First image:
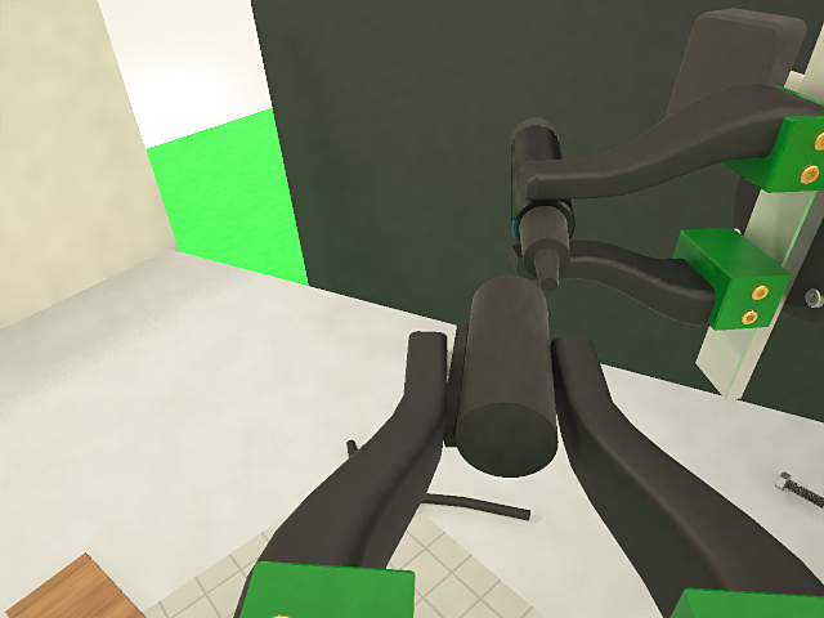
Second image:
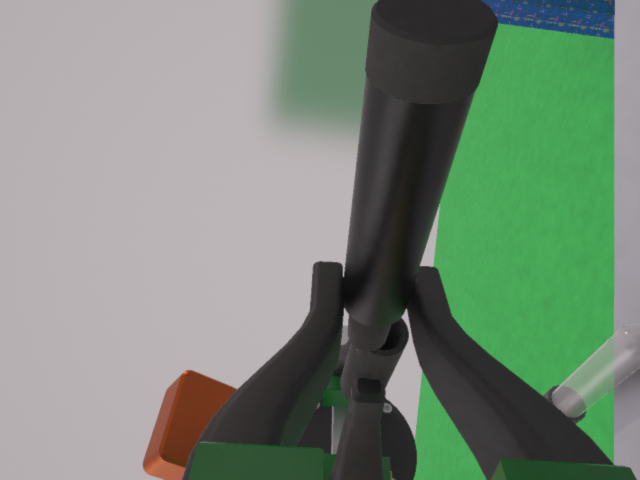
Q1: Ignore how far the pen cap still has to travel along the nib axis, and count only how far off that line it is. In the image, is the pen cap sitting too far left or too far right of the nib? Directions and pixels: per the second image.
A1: Right
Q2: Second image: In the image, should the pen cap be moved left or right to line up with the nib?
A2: Left
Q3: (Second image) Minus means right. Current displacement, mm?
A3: -4.0 mm
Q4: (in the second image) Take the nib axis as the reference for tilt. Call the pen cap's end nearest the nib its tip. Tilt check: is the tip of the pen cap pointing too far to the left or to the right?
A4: right
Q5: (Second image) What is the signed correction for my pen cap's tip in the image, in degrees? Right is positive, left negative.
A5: -3°
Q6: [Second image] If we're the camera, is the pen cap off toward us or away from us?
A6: away from us
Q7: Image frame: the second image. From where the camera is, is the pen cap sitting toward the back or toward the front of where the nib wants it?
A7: back
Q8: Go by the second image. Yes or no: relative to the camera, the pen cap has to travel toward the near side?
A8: Yes
